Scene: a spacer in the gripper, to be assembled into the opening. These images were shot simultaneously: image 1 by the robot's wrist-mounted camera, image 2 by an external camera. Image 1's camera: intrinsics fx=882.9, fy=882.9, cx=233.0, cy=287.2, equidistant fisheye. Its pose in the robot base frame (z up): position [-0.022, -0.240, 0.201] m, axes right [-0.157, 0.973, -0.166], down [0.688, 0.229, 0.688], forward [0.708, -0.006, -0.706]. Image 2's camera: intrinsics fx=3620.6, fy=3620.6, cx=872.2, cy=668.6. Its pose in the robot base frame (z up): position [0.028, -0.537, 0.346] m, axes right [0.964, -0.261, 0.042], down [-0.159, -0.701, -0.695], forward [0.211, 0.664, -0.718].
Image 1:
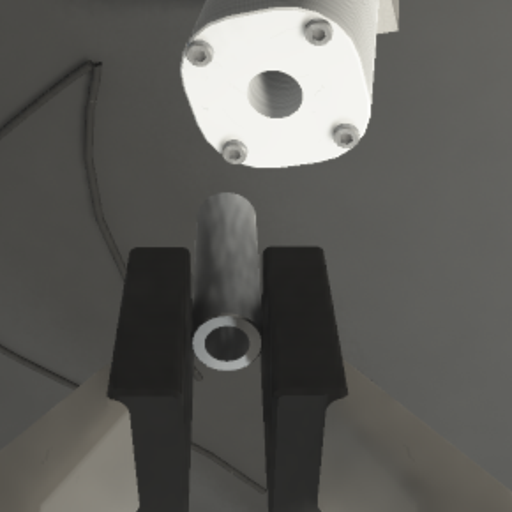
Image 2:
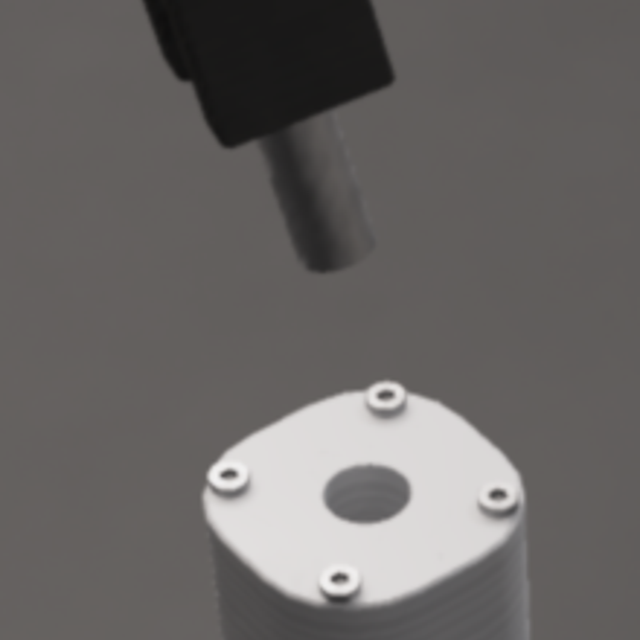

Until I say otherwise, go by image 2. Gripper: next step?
Swing the spacer's tail end 12.1 deg right and 7.2 deg toward the camera, pivoting on its tip. Move the spacer 1.1 mm right and 2.5 mm away from the camera. Then slide it straight in.

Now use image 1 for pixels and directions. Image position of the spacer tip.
(226, 218)

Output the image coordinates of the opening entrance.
(274, 94)

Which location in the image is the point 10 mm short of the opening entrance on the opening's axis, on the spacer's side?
(266, 125)

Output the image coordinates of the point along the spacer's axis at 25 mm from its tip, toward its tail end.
(226, 324)

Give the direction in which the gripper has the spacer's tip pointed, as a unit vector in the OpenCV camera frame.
[-0.01, -0.57, 0.82]

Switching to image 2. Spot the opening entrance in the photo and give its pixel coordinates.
(367, 493)

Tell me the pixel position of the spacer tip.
(337, 248)

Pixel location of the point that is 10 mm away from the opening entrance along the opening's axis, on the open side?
(361, 426)

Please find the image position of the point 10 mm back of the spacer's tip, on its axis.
(309, 167)

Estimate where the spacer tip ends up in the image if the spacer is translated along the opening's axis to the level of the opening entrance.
(358, 510)

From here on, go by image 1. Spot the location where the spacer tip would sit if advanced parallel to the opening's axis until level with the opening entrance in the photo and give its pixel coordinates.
(262, 85)

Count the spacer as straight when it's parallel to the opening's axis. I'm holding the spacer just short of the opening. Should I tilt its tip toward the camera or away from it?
Toward the camera.
